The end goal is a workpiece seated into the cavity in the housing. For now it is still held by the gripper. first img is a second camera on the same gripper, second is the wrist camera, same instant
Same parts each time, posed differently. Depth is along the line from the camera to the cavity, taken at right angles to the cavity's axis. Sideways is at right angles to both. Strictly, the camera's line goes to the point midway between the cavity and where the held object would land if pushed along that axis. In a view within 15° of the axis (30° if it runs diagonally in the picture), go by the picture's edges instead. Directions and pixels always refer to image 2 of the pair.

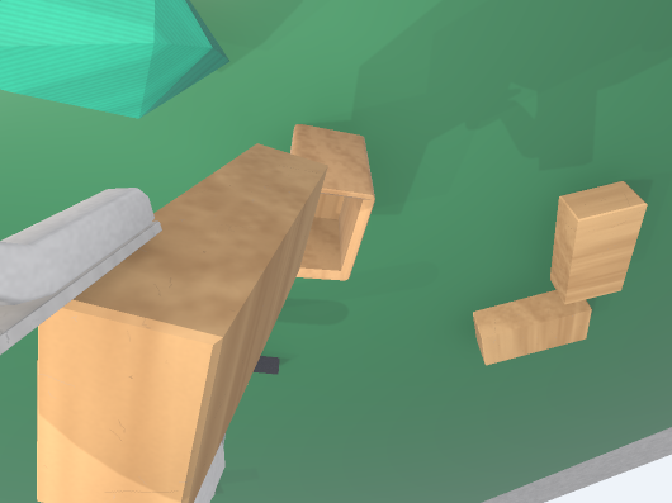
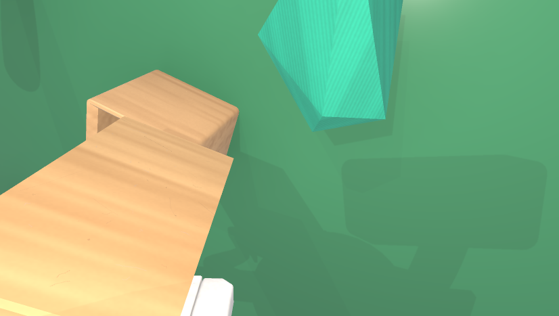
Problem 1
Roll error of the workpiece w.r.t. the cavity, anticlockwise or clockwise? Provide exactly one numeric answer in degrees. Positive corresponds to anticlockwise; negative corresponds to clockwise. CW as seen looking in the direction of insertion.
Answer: -3
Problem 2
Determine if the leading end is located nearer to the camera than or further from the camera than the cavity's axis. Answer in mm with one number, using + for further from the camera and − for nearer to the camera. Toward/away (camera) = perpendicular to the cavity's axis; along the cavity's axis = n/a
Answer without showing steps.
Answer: -25.1
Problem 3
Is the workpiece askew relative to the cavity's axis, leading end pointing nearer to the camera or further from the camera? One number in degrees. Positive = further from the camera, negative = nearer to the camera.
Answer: 19
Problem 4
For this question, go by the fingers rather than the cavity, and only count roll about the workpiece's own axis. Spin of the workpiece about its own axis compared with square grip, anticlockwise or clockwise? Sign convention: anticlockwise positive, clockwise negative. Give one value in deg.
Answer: -21
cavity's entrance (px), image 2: [134, 154]
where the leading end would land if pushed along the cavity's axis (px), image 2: [192, 146]
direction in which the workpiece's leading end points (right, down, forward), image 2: [-0.01, -0.36, 0.93]

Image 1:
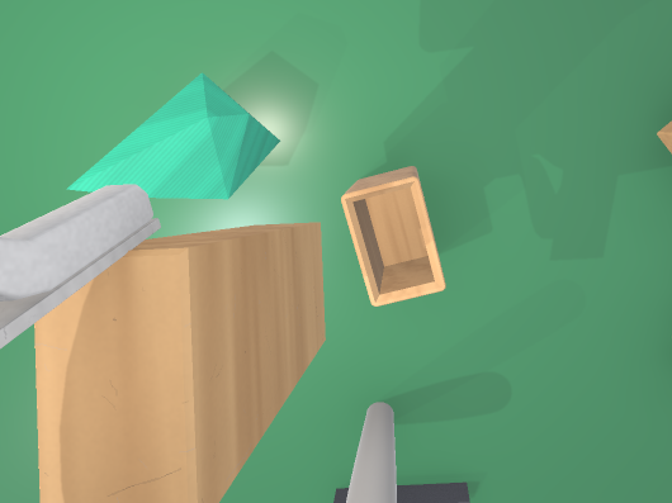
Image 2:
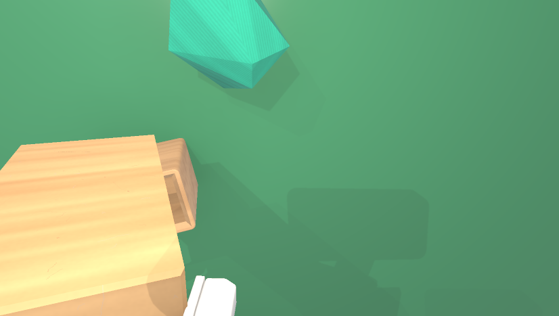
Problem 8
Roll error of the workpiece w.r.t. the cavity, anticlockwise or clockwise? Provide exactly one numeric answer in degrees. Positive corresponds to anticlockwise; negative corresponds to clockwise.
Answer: -12
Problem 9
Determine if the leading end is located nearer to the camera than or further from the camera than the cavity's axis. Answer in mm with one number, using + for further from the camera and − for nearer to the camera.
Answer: -25.1
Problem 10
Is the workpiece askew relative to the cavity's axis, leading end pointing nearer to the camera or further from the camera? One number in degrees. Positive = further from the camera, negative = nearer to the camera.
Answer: 6
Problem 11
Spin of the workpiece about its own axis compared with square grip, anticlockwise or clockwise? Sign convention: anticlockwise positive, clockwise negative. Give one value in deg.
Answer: 0
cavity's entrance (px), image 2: [132, 213]
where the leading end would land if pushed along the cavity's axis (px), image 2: [116, 142]
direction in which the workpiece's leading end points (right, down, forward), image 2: [-0.38, -0.33, 0.86]

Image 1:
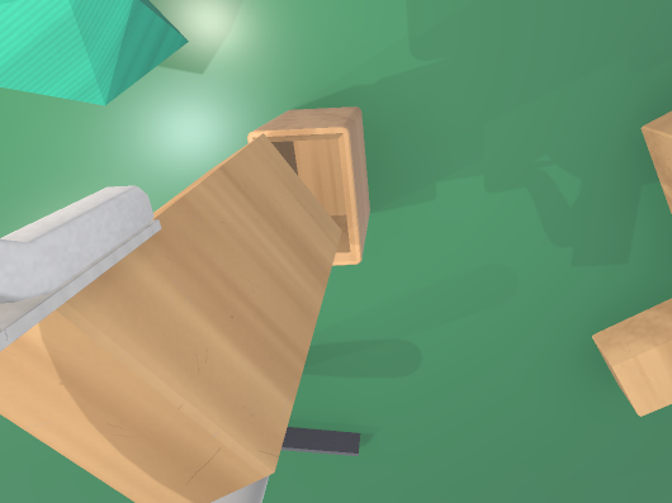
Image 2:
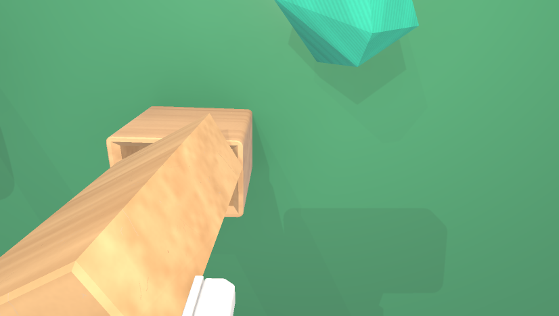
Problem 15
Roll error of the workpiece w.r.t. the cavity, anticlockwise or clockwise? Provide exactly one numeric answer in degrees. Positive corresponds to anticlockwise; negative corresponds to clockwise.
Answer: 30
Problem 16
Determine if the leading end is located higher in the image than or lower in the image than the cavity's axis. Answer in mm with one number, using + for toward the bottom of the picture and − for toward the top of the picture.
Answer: -7.2
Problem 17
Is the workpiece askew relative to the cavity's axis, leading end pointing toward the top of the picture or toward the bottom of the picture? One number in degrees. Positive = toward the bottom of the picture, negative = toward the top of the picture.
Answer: 0
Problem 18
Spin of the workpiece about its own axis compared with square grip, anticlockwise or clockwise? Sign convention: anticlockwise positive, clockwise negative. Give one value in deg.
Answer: 30
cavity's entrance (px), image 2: [177, 179]
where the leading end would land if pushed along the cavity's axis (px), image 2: [183, 159]
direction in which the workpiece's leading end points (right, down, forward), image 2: [0.03, -0.36, 0.93]

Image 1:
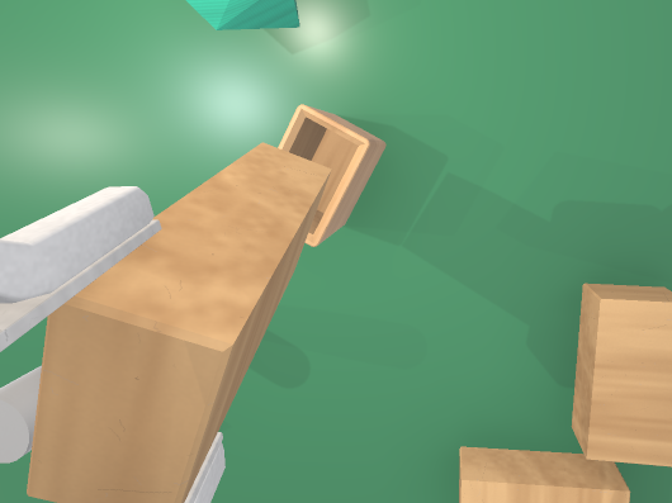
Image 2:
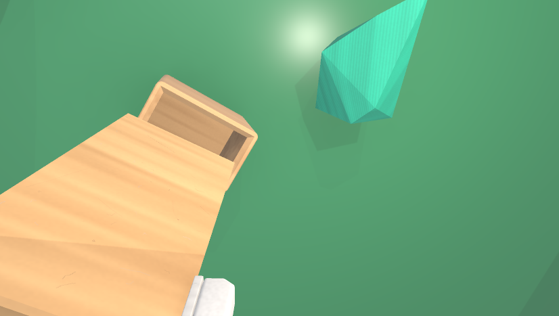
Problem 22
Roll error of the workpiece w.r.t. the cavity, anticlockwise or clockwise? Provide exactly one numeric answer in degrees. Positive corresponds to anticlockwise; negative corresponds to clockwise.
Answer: 5
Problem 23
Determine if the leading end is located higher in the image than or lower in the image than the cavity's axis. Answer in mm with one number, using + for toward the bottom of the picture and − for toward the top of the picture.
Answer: 0.6
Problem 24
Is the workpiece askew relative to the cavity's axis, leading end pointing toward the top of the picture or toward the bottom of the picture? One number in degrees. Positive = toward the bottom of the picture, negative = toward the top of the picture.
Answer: -5
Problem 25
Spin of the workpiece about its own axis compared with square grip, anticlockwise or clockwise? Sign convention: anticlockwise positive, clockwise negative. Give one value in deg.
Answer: -25
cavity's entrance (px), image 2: [194, 140]
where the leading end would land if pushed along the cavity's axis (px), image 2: [174, 143]
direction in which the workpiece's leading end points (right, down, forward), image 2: [-0.01, -0.36, 0.93]
